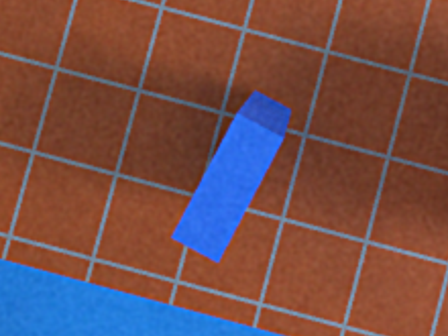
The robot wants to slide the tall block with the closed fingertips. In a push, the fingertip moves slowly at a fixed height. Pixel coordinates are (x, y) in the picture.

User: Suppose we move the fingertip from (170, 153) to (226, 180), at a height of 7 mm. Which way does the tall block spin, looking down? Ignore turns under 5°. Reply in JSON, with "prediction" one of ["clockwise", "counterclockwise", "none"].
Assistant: {"prediction": "counterclockwise"}

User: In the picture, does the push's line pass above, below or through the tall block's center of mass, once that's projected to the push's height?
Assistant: Below it

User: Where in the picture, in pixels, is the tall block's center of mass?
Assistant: (238, 165)

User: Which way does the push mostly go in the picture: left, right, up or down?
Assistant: right
